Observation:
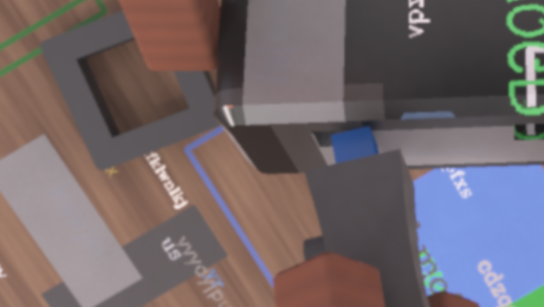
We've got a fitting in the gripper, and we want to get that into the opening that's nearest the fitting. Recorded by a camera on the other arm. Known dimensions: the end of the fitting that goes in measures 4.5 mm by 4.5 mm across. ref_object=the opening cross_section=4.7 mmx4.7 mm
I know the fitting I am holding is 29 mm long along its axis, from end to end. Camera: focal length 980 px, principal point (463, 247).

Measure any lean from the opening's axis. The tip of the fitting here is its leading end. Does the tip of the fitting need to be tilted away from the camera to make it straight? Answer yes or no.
no
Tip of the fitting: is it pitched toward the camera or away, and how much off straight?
Away, 6°
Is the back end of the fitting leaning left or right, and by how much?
Right, 10°
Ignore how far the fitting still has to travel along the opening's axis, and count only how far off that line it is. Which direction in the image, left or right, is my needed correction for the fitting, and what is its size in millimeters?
Left, 2.1 mm
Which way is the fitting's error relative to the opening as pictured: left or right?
Right
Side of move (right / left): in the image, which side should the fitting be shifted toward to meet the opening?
Left
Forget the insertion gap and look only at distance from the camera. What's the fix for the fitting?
Move it away from the camera.
